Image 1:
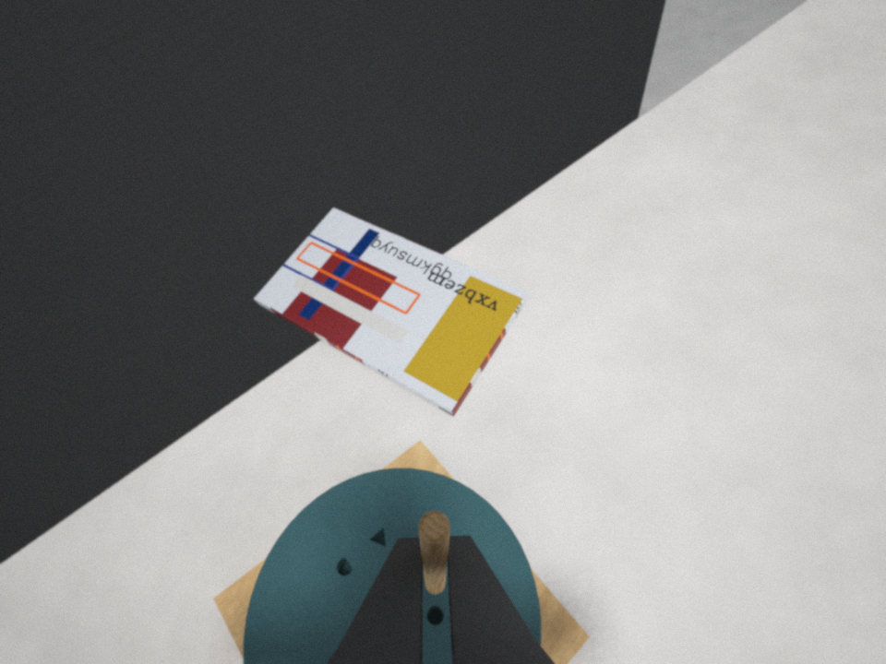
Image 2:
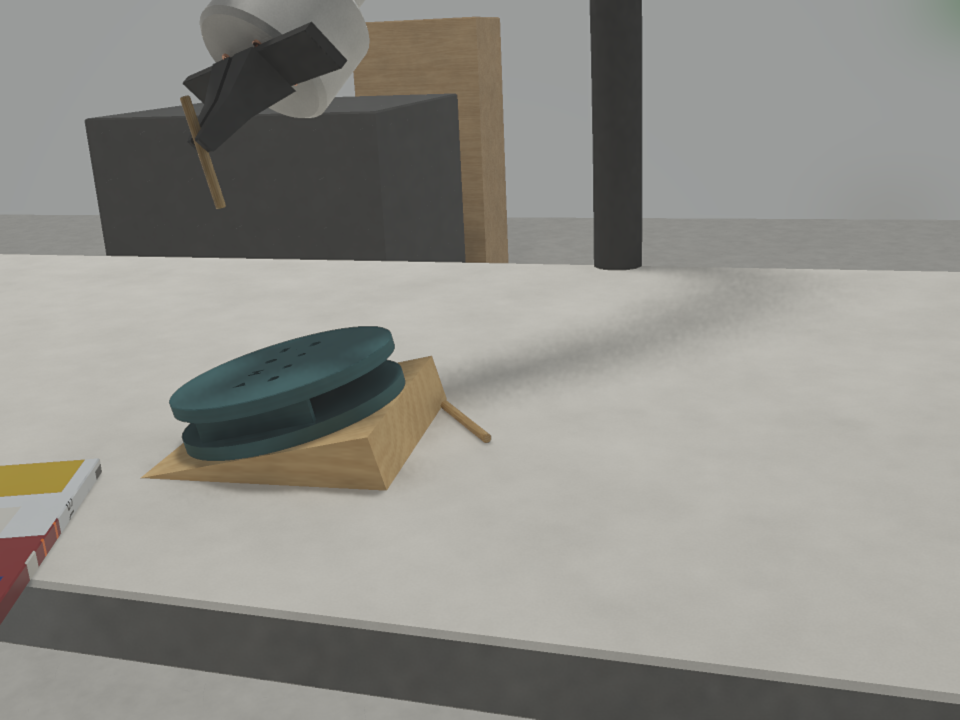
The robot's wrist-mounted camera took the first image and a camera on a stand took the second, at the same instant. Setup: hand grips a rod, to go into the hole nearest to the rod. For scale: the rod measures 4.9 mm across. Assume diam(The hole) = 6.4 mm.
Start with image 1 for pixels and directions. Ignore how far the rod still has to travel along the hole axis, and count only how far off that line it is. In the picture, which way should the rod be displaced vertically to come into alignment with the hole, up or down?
Up

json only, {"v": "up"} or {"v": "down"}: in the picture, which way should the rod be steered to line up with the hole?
{"v": "up"}

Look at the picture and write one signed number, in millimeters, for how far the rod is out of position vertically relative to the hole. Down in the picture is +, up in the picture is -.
+0.7 mm
